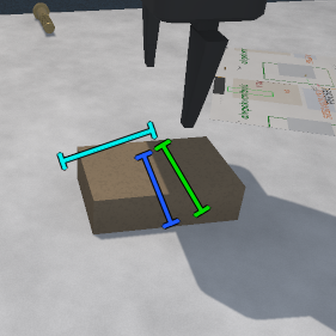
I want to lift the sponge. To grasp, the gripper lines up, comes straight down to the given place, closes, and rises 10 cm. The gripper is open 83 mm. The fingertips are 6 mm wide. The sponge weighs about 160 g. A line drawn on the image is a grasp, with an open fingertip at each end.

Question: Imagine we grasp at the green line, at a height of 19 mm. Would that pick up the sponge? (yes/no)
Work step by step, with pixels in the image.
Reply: Open fingertips: (162, 145) and (201, 211)
Way in: clear.
The fingers overlap it by 9 mm from their tips.
Width at the pads: 65 mm
Once gripped, the pads press on it head-on.
Weight: about 160 g
Center of mass: (153, 181), 19 mm horizontally from the middle of where it's gripped
The pads can hold that.
Answer: yes
